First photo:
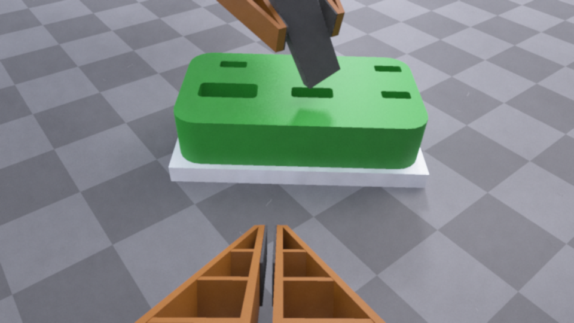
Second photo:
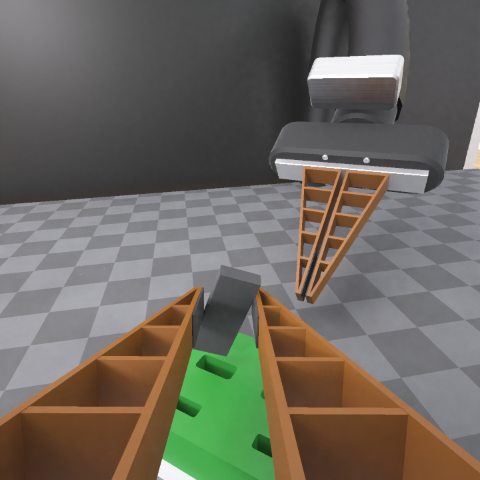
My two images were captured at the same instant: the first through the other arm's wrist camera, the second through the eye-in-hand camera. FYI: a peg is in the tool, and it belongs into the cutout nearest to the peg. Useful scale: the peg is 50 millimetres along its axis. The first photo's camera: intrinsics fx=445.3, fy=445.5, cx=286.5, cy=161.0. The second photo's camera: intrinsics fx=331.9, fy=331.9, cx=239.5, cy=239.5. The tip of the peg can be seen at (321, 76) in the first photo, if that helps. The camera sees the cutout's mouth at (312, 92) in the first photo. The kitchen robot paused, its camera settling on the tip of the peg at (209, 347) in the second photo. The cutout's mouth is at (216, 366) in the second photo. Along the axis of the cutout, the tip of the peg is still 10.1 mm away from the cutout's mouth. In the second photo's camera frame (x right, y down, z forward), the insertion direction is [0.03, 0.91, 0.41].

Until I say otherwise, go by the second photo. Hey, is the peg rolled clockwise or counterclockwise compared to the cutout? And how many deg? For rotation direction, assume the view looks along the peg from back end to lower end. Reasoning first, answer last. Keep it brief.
Across its lower end, its midline runs from (192, 343) to (227, 351)
Matched to the cutout, that would run from (195, 336) to (224, 357)
So it's rolled about 29° counterclockwise
Answer: counterclockwise, 29°
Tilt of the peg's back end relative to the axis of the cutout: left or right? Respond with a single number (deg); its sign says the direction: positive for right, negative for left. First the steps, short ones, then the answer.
Lower end at (209, 347)
50 mm back along its center line: (240, 275)
If it were straight, that would be at (202, 261)
The difference has a component of 35.9 px right
At about 2.26 px/mm, that's 35.9 / 2.26 = 15.9 mm
Its back end leans asin(15.9 / 50) = 19° that way, so its lower end points left
Answer: 19
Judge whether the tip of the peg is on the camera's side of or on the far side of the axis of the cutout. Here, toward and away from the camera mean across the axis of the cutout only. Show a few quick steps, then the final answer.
The second photo: lower end at (209, 347), cutout at (216, 366)
The first photo: lower end at (321, 76), cutout at (312, 92)
Let g be the gap along the axis, d the offset away from the second photo's camera, and s the offset to the right in the second photo
s ≈ -2.5 mm
In the second photo it looks 9.6 mm out along the axis: 0.71 g + 0.71 d + 0.01 s = 9.6
In the first photo it looks 8.0 mm out along the axis: 0.84 g - 0.41 d - 0.35 s = 8.0
Solving: g = 10.1 mm, d = 3.4 mm
Answer: far side
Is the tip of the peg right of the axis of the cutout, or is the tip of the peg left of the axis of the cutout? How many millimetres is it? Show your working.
Lower end at (209, 347), cutout at (216, 366)
Gap along the axis ≈ 10.1 mm
Pushed straight in, it lands at (211, 362)
Its miss has a component of 4.8 px left
Scale that way ≈ 1.93 px/mm
Offset = 4.8 / 1.93 = 2.5 mm
Answer: left, 2.5 mm
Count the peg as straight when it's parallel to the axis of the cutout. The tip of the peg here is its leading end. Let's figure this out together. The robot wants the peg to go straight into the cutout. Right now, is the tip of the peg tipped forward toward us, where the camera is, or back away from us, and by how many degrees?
Back away from us, 12 degrees.
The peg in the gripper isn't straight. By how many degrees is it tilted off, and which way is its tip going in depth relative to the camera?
12°, tip away from the camera
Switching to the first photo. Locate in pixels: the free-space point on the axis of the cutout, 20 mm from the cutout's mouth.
(314, 56)
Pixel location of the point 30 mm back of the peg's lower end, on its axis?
(301, 21)
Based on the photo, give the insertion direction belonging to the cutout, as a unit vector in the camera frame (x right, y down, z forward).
[-0.03, 0.75, 0.66]
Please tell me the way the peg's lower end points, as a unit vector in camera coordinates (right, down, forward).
[0.35, 0.69, 0.64]
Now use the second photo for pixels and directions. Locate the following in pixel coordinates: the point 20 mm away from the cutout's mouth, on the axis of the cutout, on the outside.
(214, 335)
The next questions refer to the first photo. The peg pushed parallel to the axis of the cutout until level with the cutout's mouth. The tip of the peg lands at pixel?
(320, 94)
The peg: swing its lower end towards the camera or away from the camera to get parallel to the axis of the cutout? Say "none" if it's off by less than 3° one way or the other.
towards
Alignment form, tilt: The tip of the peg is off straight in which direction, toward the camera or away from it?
The tip is off straight by 4° away from the camera.
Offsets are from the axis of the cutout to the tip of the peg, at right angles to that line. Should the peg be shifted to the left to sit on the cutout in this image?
Yes
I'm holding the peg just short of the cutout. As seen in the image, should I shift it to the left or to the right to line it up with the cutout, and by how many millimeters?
To the left, 4.2 mm
